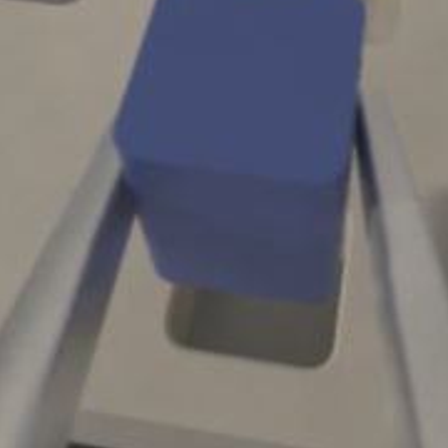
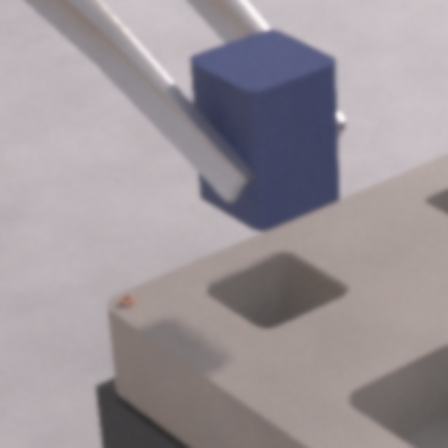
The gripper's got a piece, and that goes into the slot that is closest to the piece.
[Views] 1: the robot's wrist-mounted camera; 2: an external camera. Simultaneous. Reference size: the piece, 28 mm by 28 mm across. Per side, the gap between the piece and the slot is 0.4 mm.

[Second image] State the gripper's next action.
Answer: It's lined up and straight, so slide it straight in.
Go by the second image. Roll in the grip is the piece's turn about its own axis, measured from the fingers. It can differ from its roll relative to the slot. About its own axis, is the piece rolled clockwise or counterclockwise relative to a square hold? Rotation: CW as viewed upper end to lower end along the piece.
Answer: Clockwise
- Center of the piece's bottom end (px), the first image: (257, 202)
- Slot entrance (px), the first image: (262, 270)
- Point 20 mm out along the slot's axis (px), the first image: (258, 223)
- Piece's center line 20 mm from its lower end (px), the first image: (252, 140)
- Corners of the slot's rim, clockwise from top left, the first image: (202, 183), (351, 205), (331, 371), (163, 342)
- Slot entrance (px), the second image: (275, 288)
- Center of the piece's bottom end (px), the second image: (270, 196)
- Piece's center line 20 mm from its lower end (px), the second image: (266, 127)
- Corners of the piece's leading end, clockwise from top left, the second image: (193, 195), (279, 161), (346, 198), (260, 234)
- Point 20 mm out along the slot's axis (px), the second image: (271, 223)
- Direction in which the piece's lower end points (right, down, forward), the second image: [0.01, 0.86, 0.52]
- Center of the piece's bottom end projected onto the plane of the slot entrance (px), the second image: (275, 288)
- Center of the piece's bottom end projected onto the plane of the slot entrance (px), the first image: (262, 270)
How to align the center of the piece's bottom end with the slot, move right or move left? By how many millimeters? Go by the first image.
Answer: 0.1 mm left
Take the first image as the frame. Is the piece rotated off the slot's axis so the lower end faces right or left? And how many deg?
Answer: 0 deg
